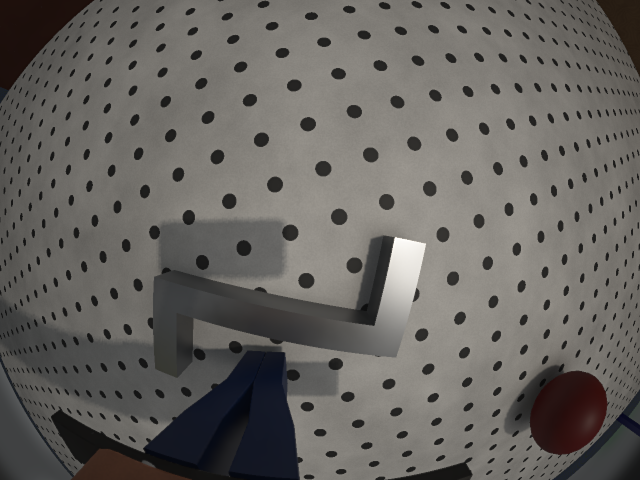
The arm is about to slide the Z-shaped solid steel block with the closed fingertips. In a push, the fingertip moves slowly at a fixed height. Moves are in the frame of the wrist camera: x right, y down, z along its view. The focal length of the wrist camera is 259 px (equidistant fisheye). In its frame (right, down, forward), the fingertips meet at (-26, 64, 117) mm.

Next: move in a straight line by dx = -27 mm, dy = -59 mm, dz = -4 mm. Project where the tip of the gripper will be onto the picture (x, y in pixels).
(206, 251)

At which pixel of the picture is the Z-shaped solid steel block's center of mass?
(272, 315)

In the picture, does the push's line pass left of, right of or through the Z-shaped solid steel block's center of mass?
Left of it

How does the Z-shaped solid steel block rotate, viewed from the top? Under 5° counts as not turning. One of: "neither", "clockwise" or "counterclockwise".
clockwise

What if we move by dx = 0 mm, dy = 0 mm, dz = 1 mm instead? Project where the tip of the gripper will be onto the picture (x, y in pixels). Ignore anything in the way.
(267, 367)
